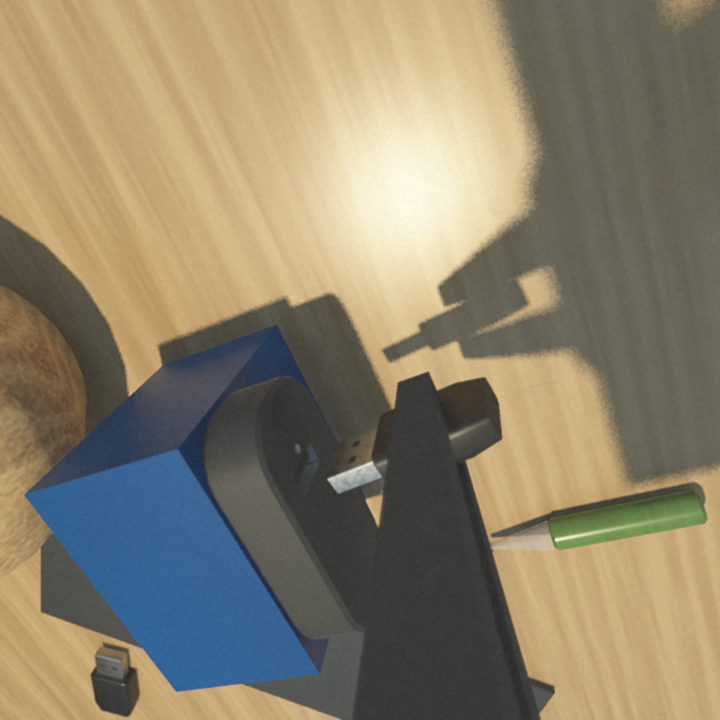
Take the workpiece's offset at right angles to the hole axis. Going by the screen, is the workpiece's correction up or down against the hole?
The correction is up on the screen.
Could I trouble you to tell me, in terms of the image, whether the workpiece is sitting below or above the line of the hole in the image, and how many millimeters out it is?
Below, 1 mm
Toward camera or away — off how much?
1 mm away from the camera.
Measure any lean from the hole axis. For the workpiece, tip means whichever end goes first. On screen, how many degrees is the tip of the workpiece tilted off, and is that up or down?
6.4°, down
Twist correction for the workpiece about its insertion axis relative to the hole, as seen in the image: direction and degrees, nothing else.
clockwise 3.2°
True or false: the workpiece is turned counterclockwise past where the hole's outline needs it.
True
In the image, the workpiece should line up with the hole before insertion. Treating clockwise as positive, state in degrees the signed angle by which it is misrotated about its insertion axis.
-3.2°
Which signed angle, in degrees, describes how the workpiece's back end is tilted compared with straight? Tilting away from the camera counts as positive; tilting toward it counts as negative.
-4.0°
